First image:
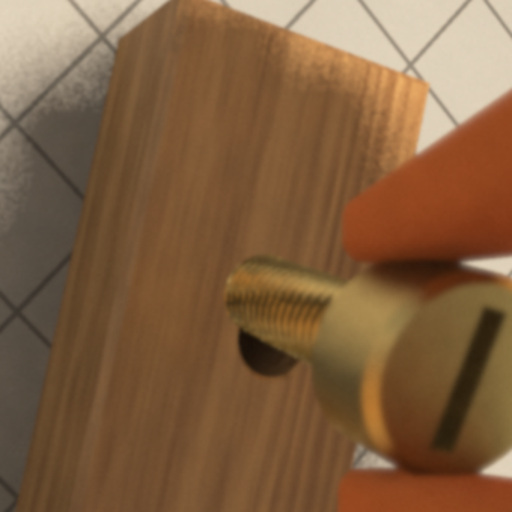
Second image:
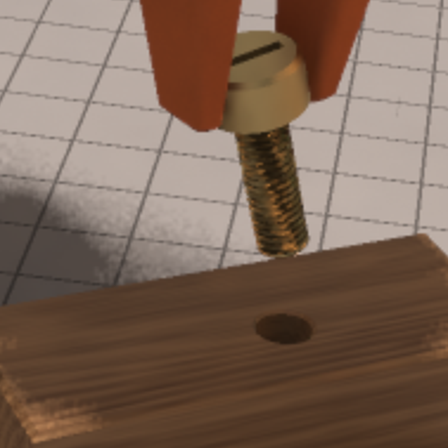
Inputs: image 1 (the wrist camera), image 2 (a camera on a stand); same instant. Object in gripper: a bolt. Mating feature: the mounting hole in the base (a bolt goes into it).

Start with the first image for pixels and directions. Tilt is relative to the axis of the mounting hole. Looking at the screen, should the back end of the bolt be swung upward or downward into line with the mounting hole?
upward
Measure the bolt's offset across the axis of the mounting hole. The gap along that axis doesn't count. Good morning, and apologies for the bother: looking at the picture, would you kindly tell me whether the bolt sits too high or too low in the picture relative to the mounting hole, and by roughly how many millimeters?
Too high, by 6.1 mm
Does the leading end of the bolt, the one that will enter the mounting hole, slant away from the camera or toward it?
away
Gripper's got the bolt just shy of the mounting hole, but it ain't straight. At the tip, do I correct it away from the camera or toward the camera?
Toward
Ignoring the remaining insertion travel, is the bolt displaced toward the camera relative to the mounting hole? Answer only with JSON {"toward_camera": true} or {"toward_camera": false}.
{"toward_camera": true}
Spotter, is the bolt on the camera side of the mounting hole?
Yes
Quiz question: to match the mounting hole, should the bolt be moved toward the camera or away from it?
Away from it
